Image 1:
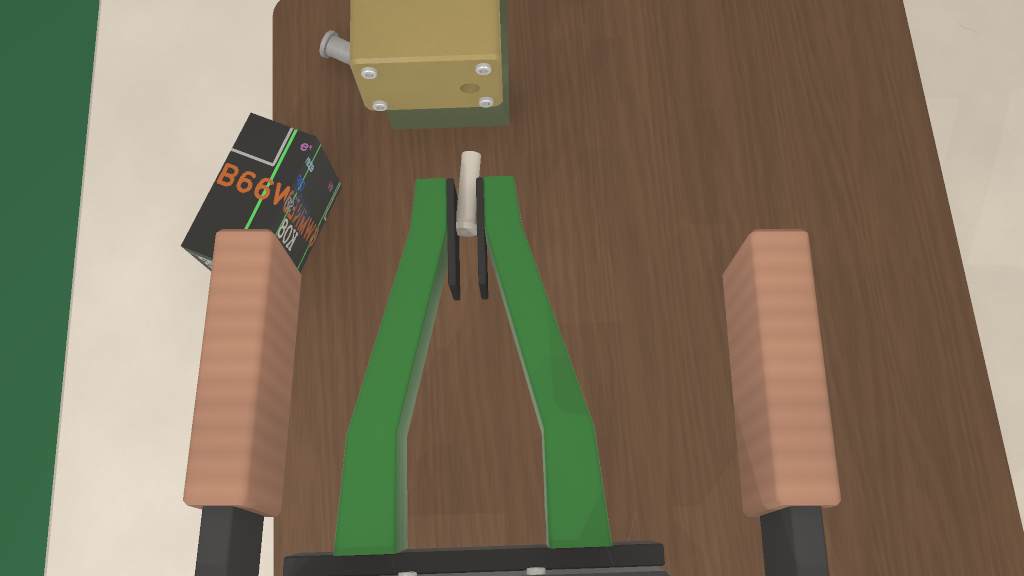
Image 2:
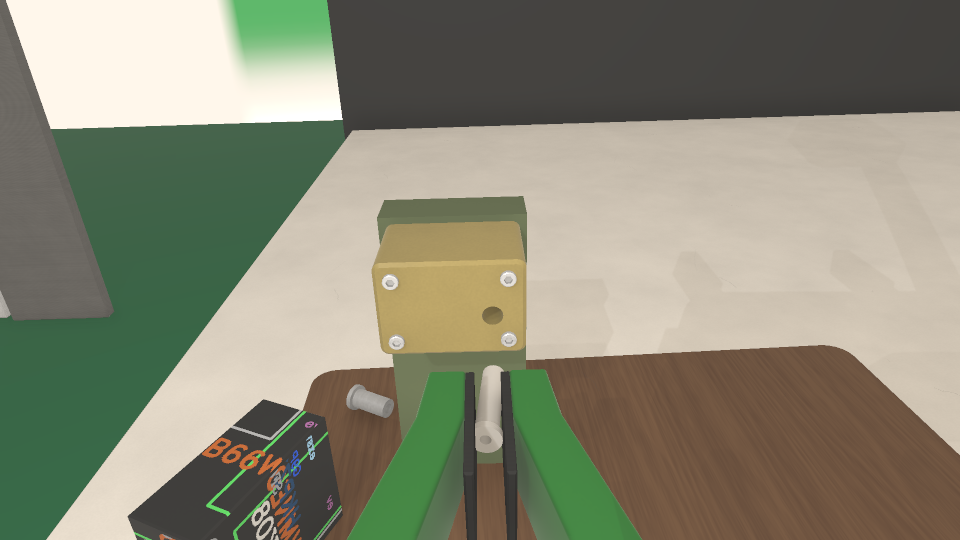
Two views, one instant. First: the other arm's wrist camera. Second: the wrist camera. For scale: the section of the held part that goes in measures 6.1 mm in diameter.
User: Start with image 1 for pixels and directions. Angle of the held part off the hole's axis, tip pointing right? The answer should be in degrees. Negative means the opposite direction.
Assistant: 5.8

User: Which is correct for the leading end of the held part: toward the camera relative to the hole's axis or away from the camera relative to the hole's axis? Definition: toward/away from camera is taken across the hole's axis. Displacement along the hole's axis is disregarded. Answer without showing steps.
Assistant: away

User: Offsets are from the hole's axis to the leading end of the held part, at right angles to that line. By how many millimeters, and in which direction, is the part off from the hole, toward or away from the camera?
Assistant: 7.3 mm away from the camera
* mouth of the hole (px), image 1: (469, 88)
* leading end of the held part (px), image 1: (471, 154)
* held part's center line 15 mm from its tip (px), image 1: (467, 198)
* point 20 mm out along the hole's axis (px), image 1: (471, 146)
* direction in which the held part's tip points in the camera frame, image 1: [0.07, -0.96, 0.27]
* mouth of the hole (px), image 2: (492, 315)
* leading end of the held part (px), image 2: (493, 374)
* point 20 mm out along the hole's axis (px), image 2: (494, 353)
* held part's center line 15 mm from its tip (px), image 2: (489, 409)
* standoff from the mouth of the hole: 19.6 mm
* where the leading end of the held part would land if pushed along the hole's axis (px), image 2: (492, 336)
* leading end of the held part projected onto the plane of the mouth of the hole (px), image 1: (470, 99)

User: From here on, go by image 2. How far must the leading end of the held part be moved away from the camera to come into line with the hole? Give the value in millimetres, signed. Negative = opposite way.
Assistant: -7.3

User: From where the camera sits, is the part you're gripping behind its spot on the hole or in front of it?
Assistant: Behind
